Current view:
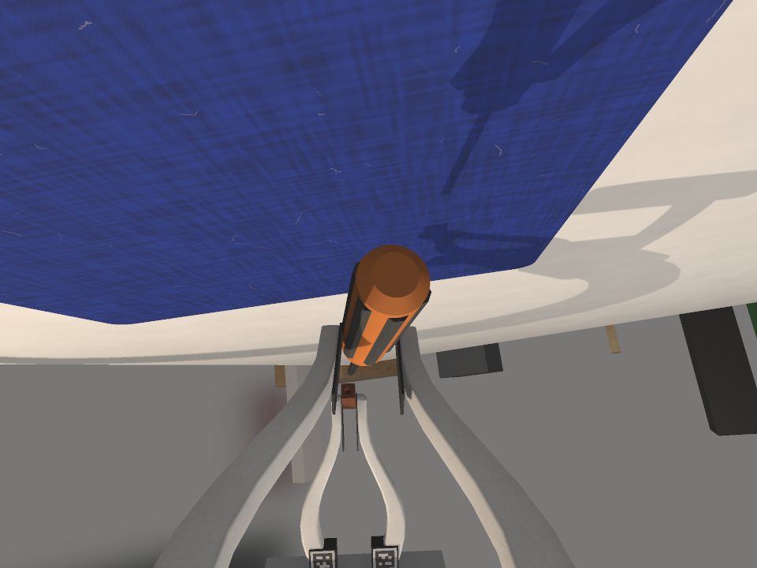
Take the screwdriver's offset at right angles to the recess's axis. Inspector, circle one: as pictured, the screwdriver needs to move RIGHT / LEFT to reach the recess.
Left
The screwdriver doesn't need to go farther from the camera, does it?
Yes, it does.
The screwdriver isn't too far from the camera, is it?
No, it isn't.
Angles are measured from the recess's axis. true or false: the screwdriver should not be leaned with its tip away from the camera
true
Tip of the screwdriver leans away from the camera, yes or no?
Yes
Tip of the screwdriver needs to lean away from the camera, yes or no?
No
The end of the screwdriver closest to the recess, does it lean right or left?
It leans left.
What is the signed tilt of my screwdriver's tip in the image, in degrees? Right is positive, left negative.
-5°
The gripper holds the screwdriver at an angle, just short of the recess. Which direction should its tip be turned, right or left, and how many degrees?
Right, 5 degrees
